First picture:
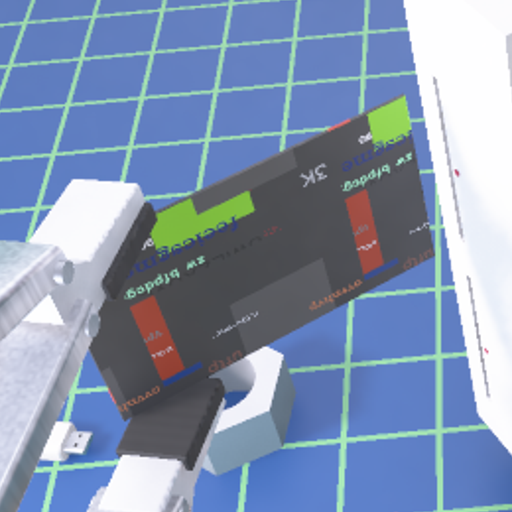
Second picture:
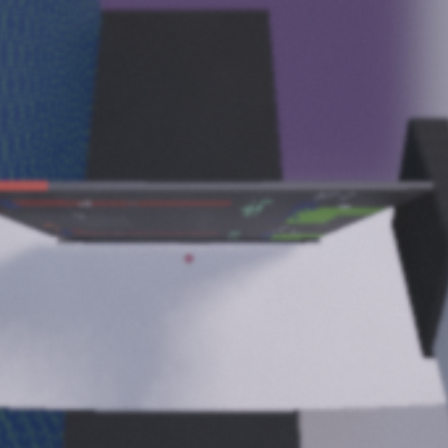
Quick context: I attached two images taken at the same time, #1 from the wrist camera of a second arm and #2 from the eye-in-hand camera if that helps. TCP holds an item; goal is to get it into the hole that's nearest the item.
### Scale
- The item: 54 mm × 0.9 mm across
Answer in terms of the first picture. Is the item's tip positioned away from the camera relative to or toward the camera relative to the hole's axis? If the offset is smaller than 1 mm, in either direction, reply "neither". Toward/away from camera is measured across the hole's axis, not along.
neither
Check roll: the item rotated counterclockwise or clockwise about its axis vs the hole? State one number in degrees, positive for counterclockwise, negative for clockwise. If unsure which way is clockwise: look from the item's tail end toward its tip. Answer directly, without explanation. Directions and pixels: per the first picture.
0.0
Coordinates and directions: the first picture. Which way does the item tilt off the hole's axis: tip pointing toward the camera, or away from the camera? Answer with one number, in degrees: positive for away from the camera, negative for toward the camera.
0.3
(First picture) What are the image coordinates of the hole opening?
(449, 163)
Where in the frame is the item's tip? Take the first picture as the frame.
(420, 179)
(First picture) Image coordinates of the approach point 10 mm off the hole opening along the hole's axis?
(414, 181)
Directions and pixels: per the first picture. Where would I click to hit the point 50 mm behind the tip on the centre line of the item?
(235, 272)
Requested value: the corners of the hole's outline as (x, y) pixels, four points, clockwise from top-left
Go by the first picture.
(431, 74), (437, 79), (464, 243), (460, 238)
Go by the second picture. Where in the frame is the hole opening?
(188, 239)
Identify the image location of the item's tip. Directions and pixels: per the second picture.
(187, 236)
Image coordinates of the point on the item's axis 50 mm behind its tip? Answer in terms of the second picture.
(185, 215)
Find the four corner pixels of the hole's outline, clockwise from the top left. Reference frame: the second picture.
(56, 232), (321, 232), (321, 244), (56, 244)
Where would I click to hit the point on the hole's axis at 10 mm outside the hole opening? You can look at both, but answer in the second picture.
(188, 236)
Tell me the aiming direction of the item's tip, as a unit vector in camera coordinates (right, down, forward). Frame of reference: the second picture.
[0.00, 0.17, 0.99]
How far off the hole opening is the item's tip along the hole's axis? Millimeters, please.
8 mm
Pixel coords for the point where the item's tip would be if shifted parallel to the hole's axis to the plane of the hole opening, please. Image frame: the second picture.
(187, 238)
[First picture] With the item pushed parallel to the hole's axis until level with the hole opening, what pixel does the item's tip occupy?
(449, 164)
